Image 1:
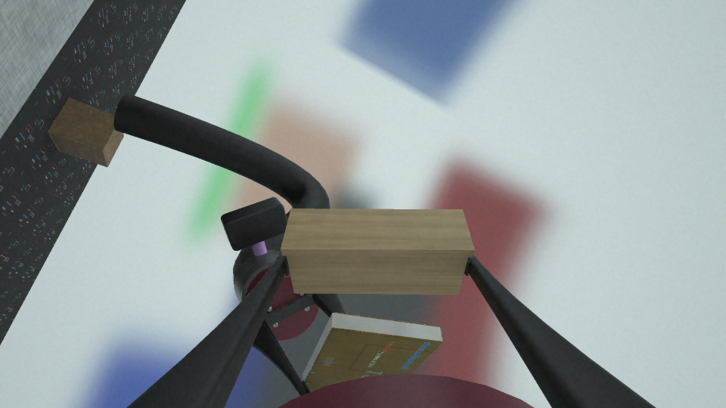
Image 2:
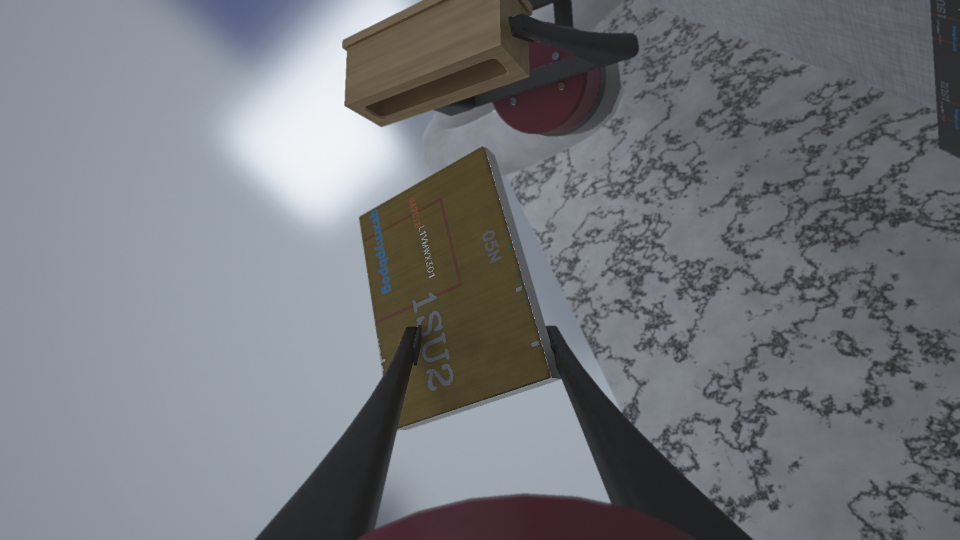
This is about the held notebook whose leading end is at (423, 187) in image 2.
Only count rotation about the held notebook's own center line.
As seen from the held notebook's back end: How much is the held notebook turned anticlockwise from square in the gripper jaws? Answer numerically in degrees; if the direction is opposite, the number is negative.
32

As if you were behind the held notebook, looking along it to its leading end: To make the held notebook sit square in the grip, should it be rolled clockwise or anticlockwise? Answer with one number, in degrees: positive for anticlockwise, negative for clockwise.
-32

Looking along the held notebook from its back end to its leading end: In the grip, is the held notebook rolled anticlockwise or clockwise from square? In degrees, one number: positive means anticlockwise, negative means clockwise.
32

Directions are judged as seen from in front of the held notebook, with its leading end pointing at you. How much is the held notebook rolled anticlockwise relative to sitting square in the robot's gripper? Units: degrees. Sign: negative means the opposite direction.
-32

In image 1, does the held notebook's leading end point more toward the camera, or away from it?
Toward
